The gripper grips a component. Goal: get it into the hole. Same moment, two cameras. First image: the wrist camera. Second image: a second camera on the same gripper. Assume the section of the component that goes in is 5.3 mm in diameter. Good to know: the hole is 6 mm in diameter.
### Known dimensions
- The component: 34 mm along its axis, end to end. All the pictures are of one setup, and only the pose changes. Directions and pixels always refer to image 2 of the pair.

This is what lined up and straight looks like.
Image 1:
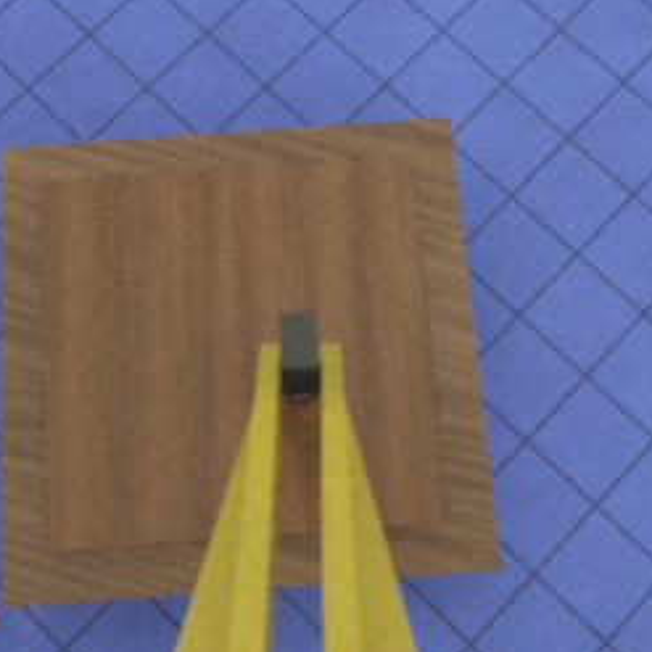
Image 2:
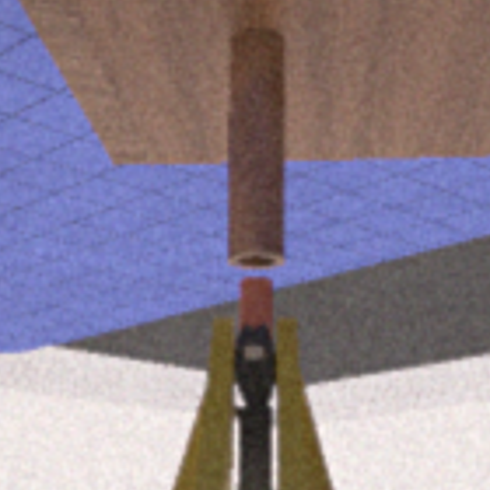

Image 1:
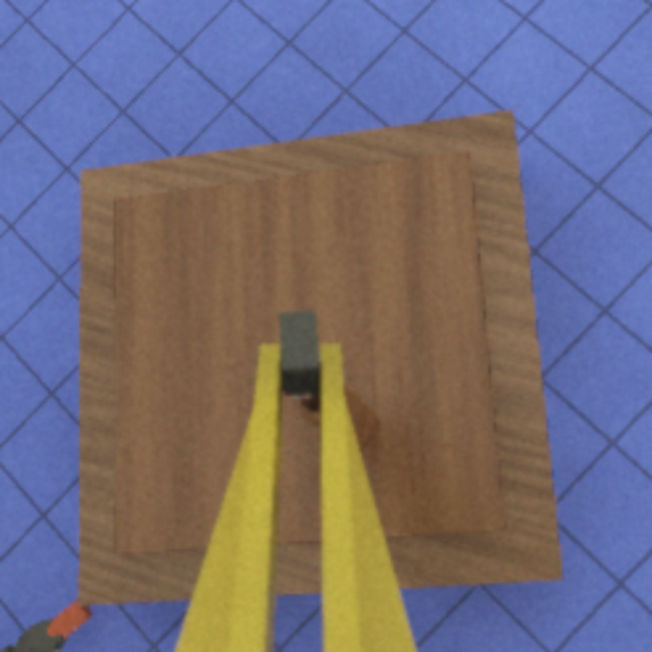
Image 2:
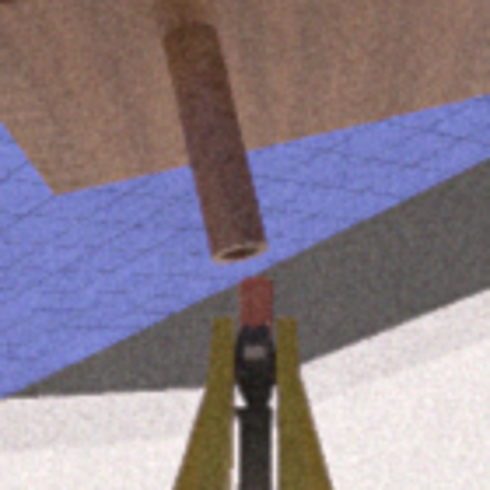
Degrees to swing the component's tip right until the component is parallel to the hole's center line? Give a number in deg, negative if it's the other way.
-13

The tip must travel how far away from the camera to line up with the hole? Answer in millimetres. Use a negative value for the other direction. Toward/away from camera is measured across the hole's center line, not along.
-1.2
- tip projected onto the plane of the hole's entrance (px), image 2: [250, 253]

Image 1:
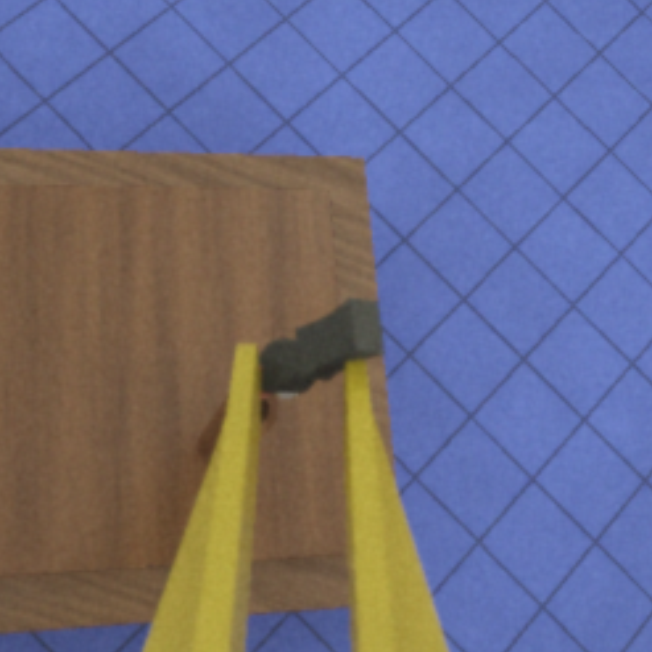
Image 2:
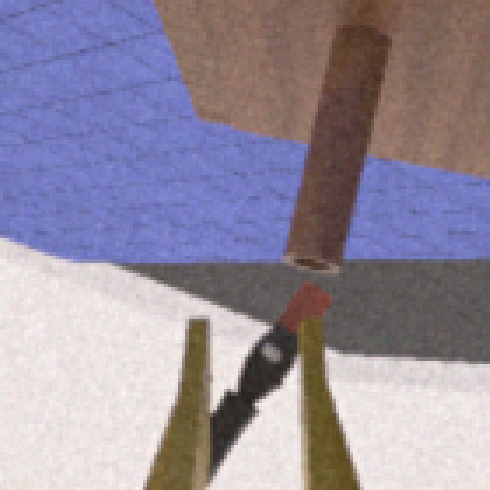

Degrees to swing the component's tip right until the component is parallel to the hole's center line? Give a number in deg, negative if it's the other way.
-21

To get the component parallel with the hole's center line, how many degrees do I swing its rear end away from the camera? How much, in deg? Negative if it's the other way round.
-5

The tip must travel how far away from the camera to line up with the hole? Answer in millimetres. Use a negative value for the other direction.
-2.2
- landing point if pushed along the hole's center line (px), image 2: [323, 270]

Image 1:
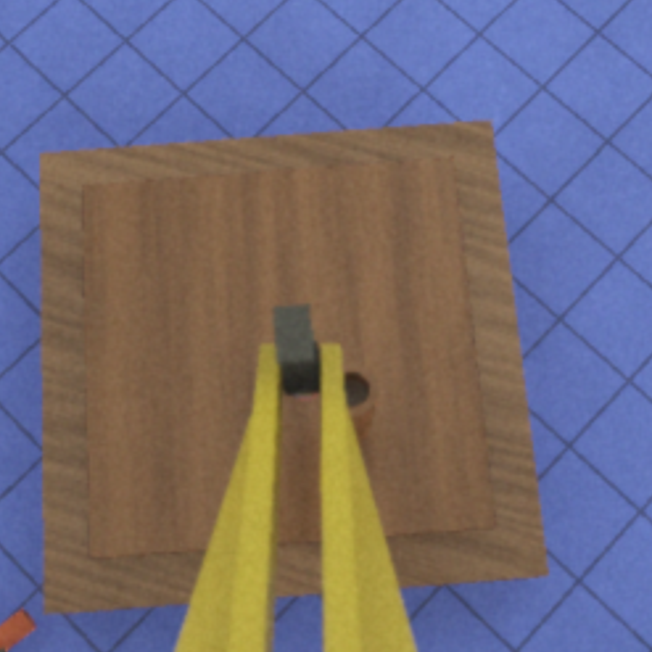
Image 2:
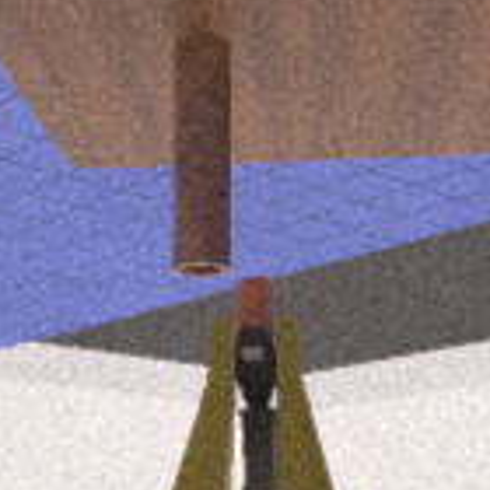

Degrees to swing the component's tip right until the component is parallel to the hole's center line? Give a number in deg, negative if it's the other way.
2

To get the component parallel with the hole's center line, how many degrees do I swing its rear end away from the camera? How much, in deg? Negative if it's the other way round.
-1
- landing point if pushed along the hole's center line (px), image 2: [252, 270]
